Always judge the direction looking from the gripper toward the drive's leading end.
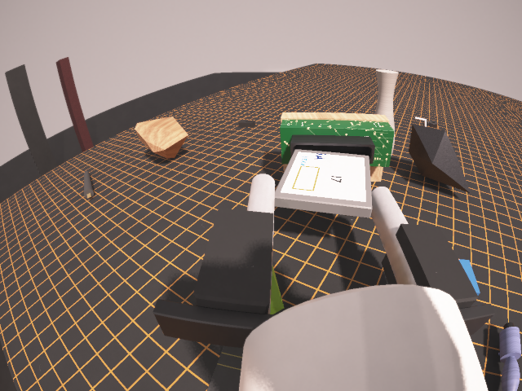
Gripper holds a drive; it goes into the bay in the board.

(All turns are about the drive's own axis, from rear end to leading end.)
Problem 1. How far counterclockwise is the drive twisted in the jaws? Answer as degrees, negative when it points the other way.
9
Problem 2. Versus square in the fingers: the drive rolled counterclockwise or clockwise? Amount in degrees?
counterclockwise, 9 deg
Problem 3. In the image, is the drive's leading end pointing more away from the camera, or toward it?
away
